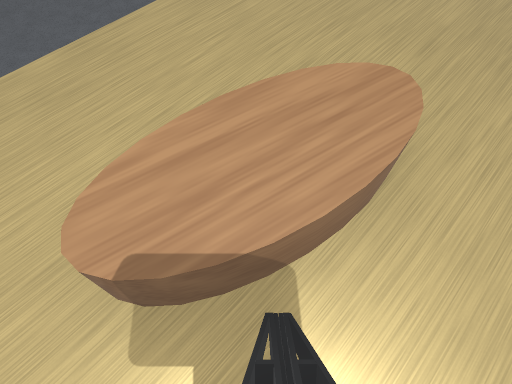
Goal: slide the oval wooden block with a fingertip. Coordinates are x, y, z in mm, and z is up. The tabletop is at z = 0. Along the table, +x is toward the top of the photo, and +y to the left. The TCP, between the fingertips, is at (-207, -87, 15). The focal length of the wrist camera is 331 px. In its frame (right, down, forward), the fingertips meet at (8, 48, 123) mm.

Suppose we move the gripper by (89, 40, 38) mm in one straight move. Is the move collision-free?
No.

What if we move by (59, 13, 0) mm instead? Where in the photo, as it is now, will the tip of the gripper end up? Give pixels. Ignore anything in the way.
(244, 185)
